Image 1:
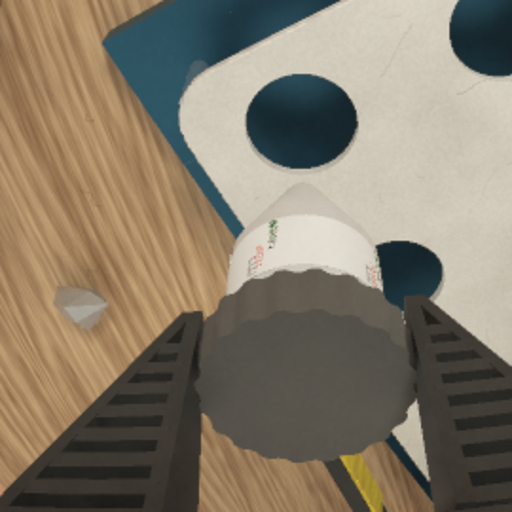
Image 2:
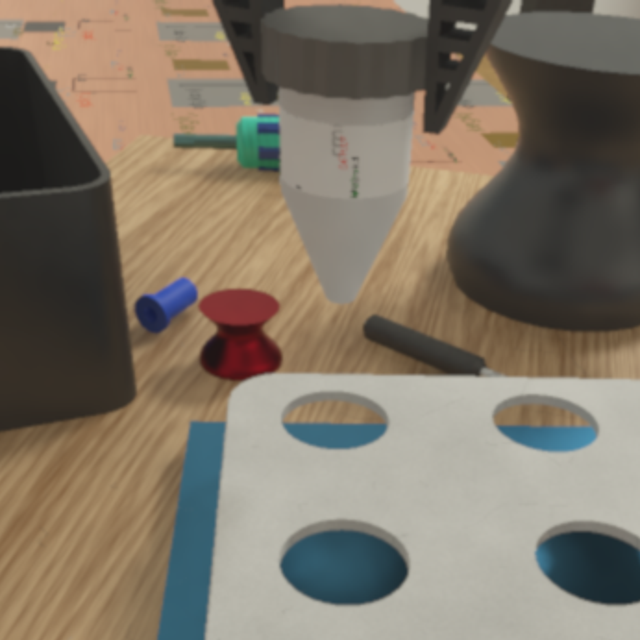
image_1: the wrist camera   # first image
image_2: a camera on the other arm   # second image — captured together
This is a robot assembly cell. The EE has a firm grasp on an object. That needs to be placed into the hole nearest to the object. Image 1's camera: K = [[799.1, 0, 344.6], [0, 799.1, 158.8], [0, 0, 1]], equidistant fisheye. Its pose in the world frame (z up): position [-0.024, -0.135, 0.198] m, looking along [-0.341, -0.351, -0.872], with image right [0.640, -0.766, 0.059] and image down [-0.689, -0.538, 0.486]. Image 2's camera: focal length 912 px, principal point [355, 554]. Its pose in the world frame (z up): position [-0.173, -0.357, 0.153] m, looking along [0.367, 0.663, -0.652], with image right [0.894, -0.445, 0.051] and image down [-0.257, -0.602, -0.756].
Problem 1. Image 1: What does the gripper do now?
It's lined up and straight, so slide it straight in.
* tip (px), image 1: [303, 196]
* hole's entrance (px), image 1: [301, 125]
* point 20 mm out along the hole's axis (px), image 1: [302, 168]
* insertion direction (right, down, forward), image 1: [-0.06, -0.49, 0.87]
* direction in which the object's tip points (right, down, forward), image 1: [-0.05, -0.49, 0.87]
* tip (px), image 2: [340, 297]
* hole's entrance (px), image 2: [335, 419]
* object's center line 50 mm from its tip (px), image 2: [349, 43]
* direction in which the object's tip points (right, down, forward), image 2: [-0.04, 0.75, 0.66]
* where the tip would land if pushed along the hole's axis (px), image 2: [335, 418]
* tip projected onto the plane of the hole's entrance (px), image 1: [301, 125]
